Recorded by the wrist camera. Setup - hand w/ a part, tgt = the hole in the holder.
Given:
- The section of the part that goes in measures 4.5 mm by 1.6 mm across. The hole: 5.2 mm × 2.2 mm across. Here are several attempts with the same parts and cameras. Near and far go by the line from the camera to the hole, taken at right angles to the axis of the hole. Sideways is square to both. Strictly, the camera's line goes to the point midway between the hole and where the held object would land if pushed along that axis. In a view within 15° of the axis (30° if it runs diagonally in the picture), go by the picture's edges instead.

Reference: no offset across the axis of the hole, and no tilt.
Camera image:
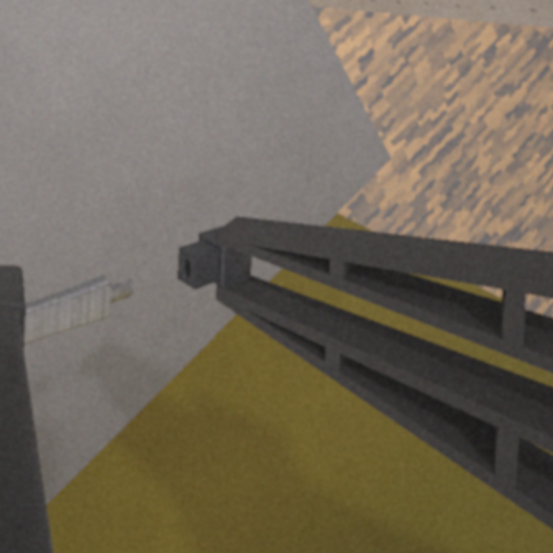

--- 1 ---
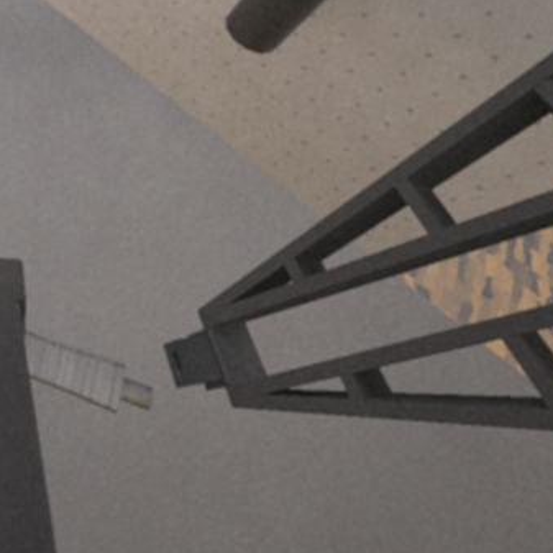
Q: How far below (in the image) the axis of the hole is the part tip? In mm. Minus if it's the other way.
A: 5.6
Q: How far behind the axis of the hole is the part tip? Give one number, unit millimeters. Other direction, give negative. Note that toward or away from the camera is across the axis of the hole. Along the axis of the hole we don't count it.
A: -0.8
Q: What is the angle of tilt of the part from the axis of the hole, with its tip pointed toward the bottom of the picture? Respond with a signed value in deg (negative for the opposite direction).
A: 21
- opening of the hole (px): (177, 363)

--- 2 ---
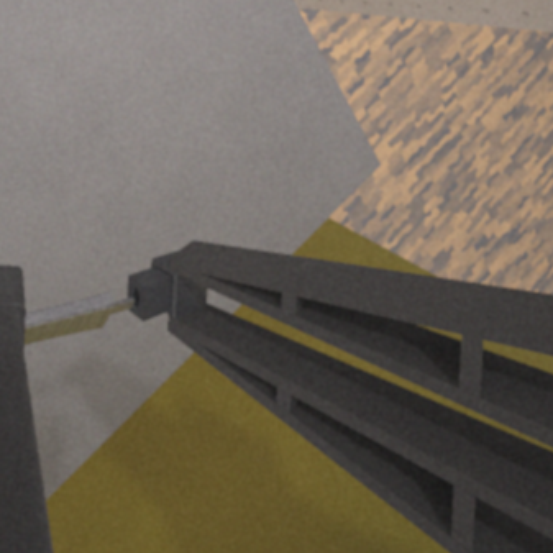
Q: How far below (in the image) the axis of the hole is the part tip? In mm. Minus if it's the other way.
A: 0.8
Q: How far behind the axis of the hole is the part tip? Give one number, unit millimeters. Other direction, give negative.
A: -0.9
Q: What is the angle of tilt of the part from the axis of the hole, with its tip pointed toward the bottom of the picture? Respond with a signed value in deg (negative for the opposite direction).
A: 4
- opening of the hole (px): (135, 298)

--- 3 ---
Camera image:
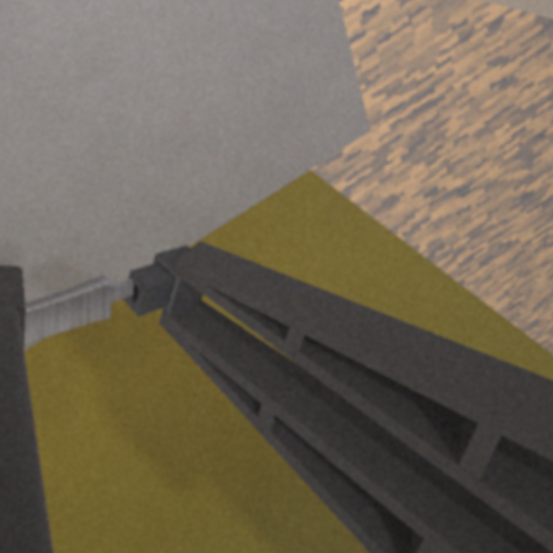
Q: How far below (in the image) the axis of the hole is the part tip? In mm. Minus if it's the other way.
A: -1.5
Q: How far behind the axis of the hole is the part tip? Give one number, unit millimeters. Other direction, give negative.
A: -2.1
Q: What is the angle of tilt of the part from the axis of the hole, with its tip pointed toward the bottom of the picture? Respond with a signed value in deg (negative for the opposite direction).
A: -1
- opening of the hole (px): (134, 293)

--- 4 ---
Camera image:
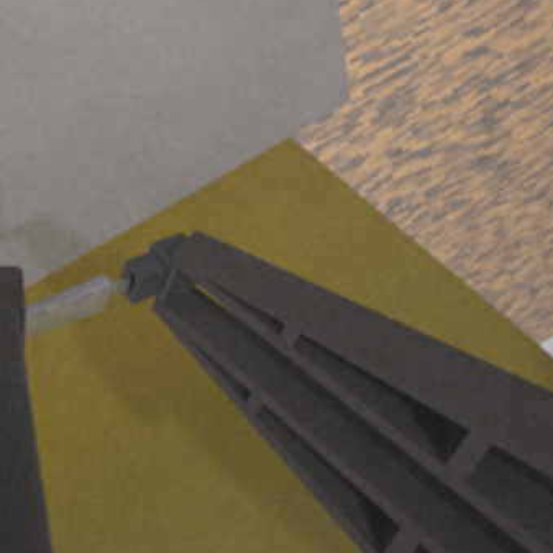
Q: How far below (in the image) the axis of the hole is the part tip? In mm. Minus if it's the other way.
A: 0.1
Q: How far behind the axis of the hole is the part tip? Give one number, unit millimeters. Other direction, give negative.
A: 0.2
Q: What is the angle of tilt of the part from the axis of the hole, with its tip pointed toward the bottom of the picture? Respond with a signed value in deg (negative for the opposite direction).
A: 0
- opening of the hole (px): (129, 282)

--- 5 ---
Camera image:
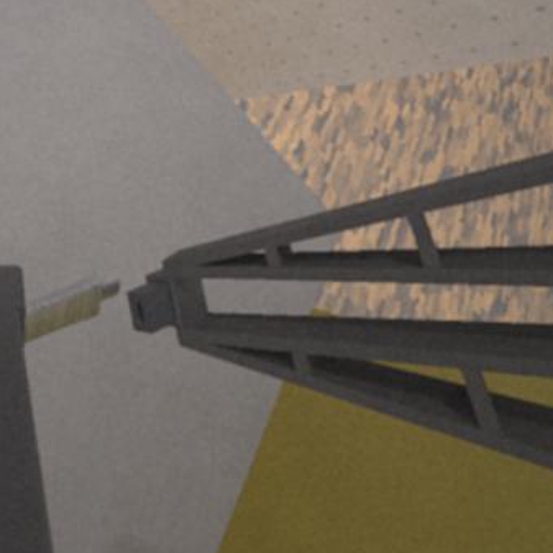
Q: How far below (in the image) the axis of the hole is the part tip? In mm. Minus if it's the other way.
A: -7.2
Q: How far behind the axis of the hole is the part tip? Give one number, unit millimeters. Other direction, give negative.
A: 1.3
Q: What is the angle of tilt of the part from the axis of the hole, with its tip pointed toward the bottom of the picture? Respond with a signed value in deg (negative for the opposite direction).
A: 0
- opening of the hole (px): (139, 312)

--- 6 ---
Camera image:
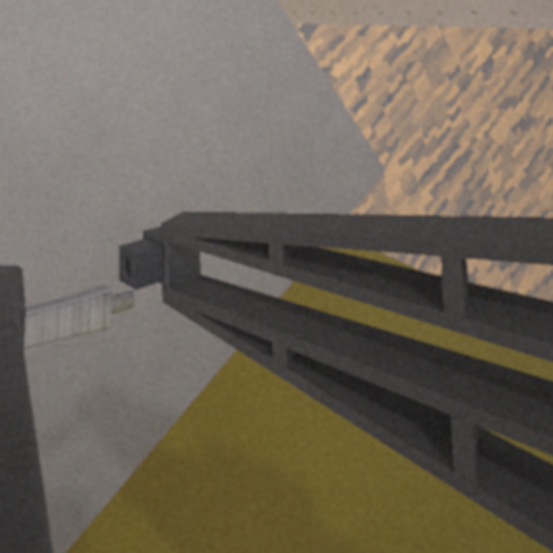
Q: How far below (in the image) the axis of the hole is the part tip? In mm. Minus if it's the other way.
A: 7.1
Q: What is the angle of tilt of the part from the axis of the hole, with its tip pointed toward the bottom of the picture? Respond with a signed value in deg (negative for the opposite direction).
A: 3
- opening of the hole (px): (127, 267)

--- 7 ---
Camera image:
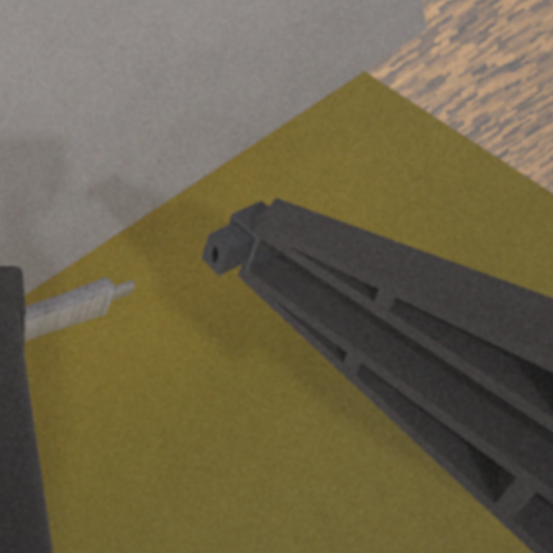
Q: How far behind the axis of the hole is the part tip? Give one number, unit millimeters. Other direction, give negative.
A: 7.3
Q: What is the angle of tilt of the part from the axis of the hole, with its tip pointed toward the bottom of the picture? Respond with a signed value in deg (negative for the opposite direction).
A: 5
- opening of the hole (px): (213, 254)
